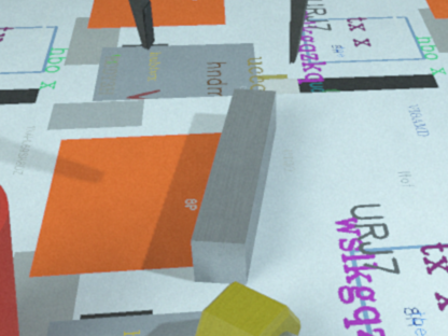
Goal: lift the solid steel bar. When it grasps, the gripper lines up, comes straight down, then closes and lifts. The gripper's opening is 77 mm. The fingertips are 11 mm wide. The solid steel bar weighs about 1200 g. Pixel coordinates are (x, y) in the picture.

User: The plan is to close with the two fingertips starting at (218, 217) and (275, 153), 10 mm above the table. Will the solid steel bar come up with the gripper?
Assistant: No
